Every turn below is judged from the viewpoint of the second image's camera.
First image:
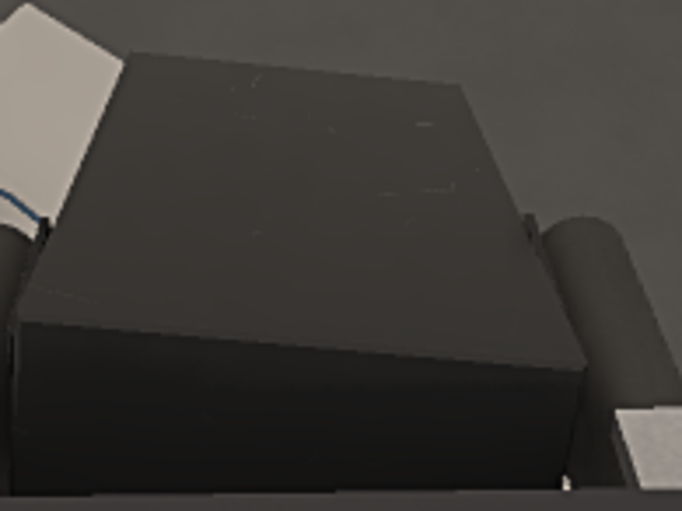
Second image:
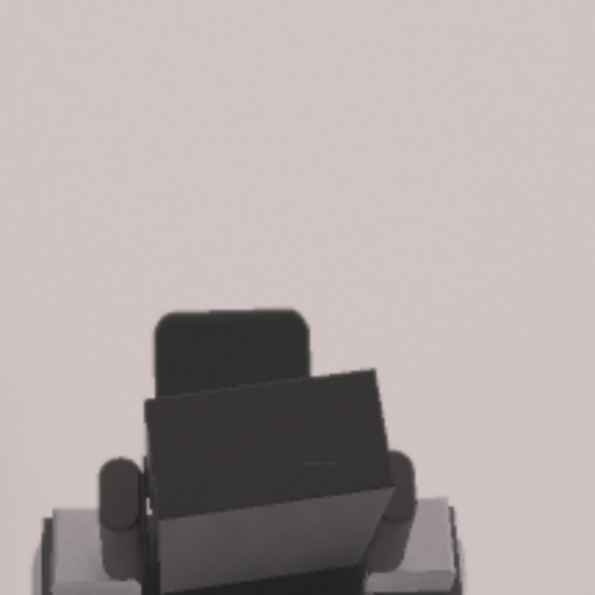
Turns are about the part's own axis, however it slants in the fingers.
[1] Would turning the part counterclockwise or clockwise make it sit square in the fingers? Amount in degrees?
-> Clockwise, 6.4°
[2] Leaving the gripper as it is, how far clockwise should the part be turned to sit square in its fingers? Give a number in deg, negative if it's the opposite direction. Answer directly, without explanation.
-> +6.4
